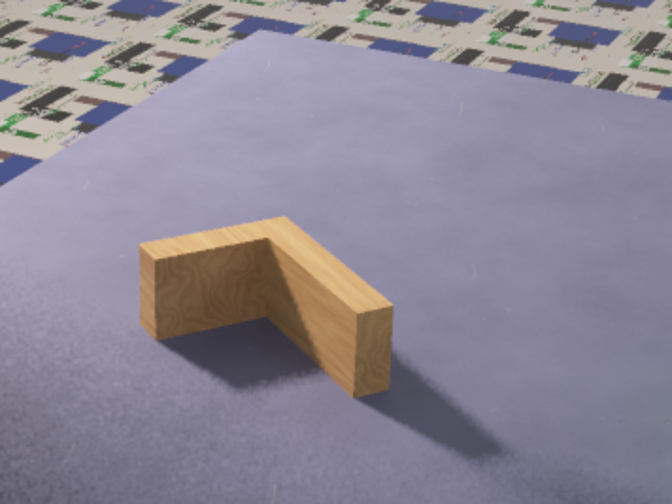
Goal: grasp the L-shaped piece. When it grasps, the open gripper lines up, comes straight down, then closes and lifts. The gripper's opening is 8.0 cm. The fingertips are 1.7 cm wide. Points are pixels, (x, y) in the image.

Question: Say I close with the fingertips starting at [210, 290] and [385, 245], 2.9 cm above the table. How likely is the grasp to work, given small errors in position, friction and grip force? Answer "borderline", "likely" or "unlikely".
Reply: likely
